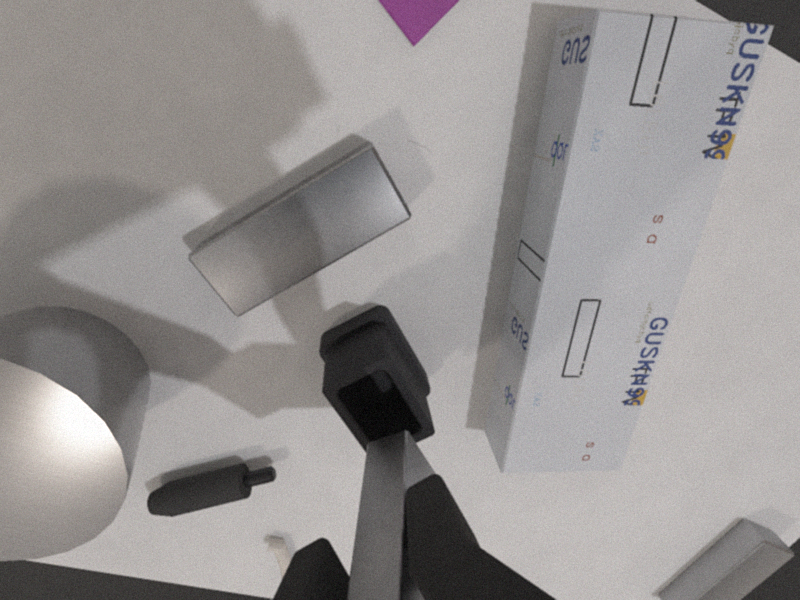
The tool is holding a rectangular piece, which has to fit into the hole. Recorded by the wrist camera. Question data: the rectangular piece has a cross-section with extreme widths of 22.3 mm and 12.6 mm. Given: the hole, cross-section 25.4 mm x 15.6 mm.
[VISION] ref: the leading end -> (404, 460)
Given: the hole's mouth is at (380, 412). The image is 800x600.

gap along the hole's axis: 7.9 mm
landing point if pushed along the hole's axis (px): (401, 441)
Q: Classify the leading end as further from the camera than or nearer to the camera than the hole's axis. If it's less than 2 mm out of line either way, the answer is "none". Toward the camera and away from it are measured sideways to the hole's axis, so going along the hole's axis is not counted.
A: further
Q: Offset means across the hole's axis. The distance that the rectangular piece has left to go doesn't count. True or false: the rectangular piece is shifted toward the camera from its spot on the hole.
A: False
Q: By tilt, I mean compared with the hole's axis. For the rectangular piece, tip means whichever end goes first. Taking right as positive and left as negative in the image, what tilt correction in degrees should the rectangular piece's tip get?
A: -8°
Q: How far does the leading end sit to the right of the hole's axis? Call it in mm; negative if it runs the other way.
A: 5.1
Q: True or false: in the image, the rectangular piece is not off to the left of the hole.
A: True
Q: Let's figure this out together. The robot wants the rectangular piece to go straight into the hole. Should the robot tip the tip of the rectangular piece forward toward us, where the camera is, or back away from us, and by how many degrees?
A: Back away from us, 3 degrees.
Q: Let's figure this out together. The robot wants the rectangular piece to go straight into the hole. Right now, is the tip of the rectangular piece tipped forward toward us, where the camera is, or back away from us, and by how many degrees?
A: Forward toward us, 3 degrees.
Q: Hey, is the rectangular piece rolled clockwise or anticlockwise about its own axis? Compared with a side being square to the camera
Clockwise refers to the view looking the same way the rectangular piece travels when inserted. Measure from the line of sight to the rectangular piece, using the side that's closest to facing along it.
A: anticlockwise
